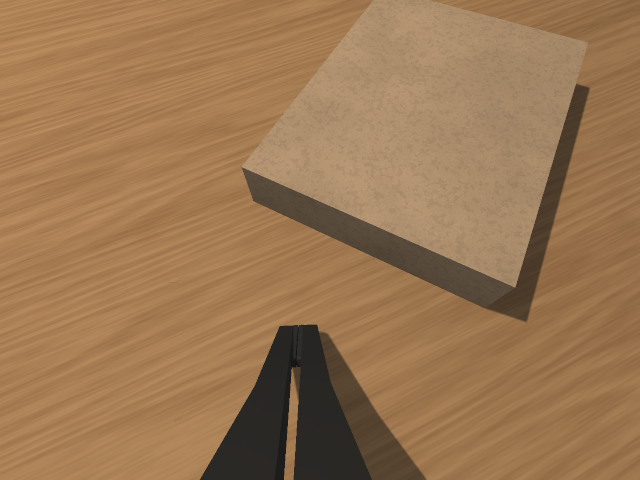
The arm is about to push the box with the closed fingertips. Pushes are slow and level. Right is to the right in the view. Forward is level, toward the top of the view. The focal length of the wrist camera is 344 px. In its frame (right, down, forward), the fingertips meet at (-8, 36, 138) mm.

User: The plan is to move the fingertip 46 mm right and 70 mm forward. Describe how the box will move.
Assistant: It slides along with almost no turn.
